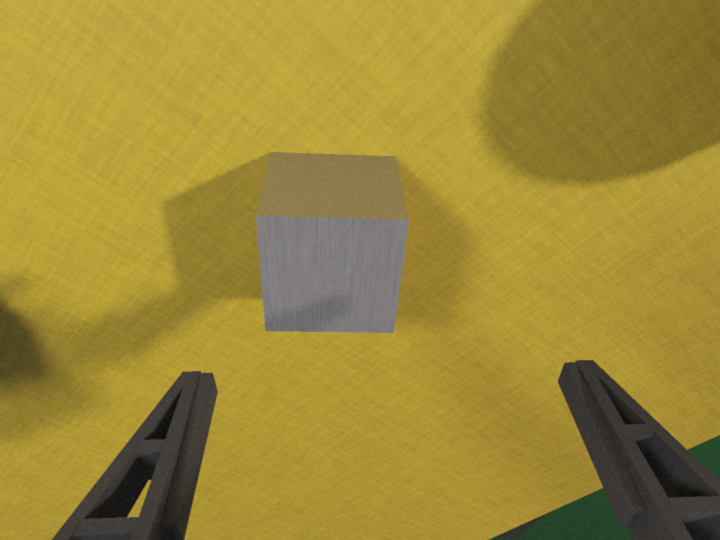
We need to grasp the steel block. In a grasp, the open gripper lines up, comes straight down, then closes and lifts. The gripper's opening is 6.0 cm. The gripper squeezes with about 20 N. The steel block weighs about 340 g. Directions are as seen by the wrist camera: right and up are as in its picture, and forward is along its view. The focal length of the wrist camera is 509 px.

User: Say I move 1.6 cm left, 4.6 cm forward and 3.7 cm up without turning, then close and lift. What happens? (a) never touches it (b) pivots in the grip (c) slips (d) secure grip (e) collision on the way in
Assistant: d

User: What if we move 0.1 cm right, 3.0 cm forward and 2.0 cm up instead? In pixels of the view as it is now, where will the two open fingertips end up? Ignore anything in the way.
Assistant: [256, 266] and [514, 260]
